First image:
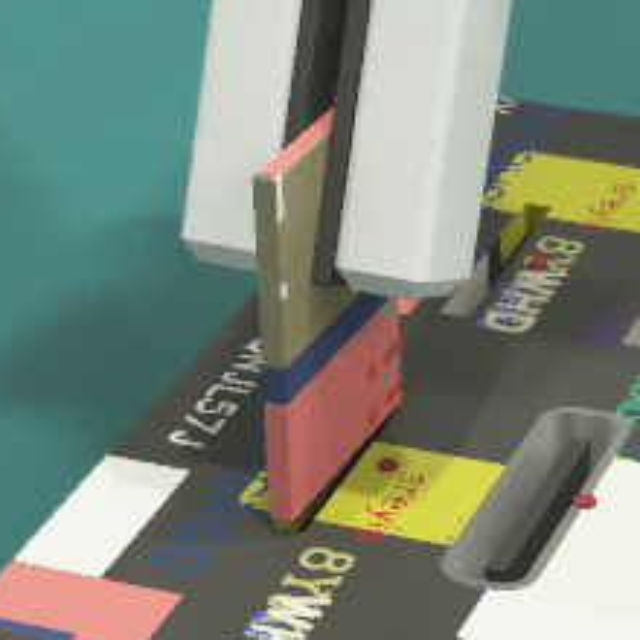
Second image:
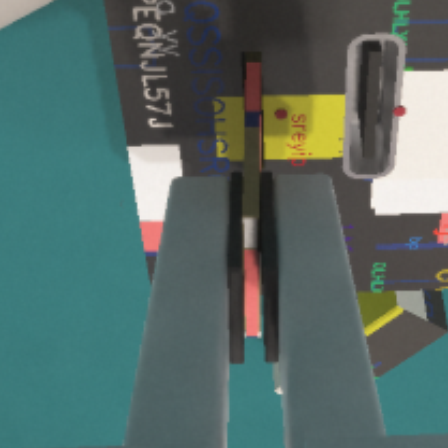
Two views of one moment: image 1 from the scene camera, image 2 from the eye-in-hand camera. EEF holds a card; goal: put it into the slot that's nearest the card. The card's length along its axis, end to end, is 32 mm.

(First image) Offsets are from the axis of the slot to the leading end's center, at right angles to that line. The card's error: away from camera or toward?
Toward the camera.

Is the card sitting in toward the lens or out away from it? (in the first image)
in

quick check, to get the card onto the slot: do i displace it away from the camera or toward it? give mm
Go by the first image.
away from the camera, 1.2 mm

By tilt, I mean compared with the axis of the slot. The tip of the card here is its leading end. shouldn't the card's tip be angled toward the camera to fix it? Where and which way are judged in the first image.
no

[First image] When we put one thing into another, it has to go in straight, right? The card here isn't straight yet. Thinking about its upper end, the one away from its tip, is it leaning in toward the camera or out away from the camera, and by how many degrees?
Out away from the camera, 2.9 degrees.
